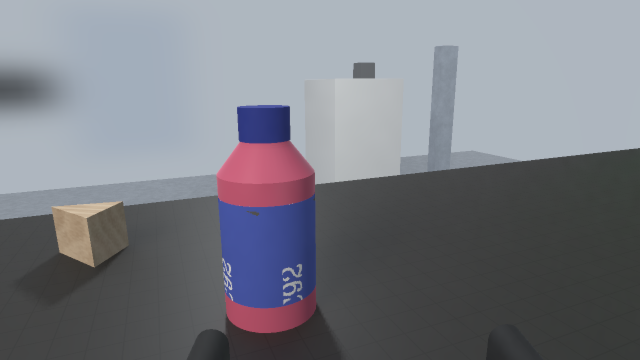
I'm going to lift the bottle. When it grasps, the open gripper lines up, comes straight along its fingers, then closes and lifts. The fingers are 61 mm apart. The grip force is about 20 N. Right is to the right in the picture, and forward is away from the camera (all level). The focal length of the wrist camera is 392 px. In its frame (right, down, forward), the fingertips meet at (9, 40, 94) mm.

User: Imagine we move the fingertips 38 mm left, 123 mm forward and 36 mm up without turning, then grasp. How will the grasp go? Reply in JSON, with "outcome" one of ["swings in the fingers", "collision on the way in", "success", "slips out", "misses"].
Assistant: {"outcome": "slips out"}
